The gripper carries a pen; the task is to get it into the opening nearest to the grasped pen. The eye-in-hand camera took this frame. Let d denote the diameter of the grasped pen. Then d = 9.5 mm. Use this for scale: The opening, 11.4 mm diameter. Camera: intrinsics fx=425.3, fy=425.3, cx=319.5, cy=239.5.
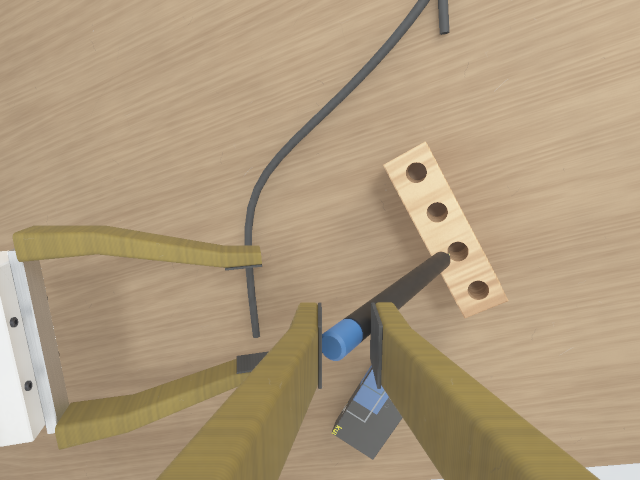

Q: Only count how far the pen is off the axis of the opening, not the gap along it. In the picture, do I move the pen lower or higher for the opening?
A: Move it higher in the picture.
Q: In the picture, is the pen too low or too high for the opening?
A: It's too low in the picture.
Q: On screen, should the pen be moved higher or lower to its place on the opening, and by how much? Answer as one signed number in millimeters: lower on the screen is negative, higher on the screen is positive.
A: +1.9 mm
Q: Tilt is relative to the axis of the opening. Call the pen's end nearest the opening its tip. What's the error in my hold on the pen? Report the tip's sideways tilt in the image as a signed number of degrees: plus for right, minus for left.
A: 17°
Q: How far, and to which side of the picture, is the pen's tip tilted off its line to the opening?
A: 17° to the right
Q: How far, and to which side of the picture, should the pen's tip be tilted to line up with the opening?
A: 17° to the left
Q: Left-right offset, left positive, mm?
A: 4.7 mm
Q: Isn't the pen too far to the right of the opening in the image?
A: No
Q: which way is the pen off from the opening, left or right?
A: left
